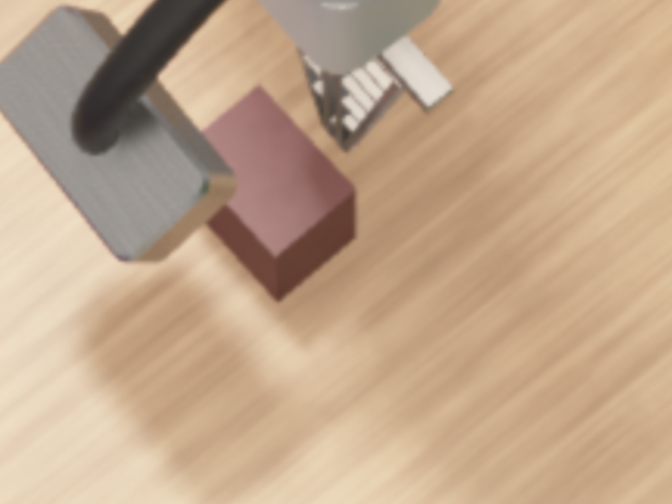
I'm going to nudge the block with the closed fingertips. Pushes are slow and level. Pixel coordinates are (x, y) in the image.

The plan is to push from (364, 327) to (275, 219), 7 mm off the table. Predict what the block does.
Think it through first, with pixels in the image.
In the image, it goes mostly up.
The center of mass is at (268, 195). Projected to the push's height, it's at (269, 212).
The push's line passes through the center of mass.
Pushing up, through the center of mass, slides it with almost no turn.
Answer: It slides along with almost no turn.
